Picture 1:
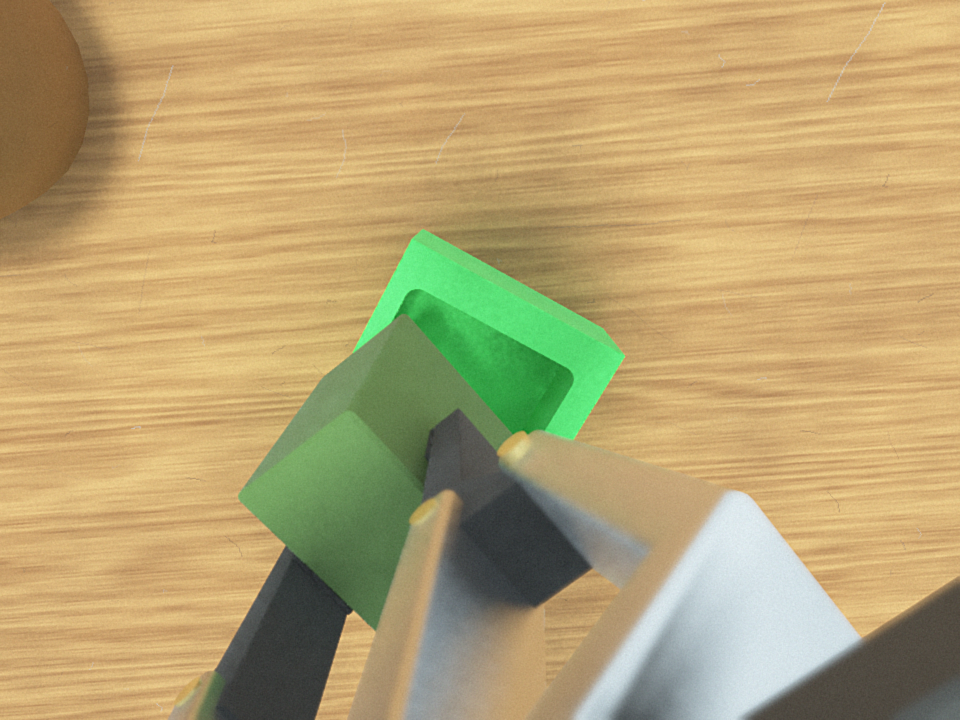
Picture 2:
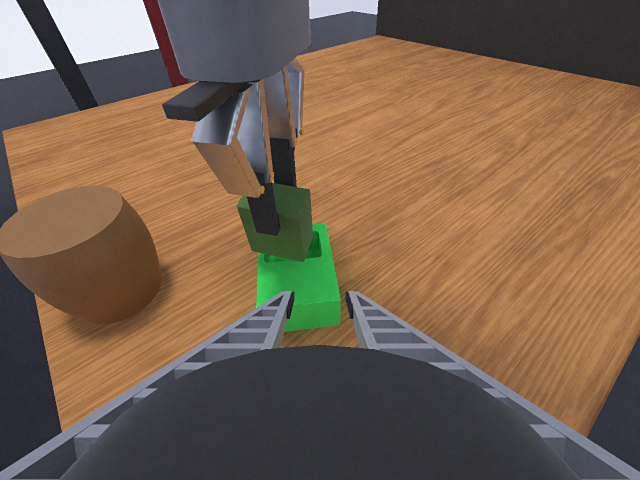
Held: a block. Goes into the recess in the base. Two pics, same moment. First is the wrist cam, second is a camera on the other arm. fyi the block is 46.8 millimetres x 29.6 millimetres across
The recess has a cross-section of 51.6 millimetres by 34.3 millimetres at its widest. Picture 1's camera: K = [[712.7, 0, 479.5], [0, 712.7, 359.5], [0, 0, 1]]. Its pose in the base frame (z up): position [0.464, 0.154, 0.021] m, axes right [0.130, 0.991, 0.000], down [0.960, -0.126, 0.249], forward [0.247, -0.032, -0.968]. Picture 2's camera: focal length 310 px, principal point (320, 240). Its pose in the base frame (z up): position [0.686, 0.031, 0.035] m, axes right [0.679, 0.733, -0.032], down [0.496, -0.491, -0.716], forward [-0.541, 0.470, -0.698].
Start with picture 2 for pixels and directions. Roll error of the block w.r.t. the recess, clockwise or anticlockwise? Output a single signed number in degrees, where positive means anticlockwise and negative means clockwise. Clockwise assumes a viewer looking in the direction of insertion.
-22
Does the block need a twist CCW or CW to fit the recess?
It needs a 22° twist CCW.
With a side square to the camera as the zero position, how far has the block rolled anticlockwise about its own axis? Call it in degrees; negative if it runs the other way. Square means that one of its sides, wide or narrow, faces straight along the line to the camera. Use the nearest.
-28
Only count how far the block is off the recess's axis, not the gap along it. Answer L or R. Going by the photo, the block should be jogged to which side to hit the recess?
R
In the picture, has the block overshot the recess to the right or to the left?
It has overshot to the left.
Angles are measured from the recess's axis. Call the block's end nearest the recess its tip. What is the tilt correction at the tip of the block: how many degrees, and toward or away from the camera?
8° toward the camera
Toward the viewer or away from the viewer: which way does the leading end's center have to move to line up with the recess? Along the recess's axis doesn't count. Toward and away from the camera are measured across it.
Away
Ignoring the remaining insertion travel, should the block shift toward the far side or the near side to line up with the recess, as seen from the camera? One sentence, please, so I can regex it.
It should shift toward the far side.
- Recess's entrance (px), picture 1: (466, 383)
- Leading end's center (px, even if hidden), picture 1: (422, 412)
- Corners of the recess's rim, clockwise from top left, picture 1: (411, 283), (579, 374), (517, 476), (353, 392)
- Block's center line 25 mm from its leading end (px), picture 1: (406, 461)
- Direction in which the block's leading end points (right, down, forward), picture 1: [0.08, -0.37, 0.93]
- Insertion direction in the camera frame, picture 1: [0.00, -0.25, 0.97]
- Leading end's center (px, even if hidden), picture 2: (282, 243)
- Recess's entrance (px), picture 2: (292, 246)
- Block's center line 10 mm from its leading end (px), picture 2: (281, 236)
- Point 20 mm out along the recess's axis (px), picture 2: (290, 230)
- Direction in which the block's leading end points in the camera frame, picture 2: [0.02, 0.61, 0.80]
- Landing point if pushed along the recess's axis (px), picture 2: (284, 253)
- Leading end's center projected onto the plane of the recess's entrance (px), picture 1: (426, 397)
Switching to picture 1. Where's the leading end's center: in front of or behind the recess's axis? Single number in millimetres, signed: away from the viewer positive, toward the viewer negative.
5.7
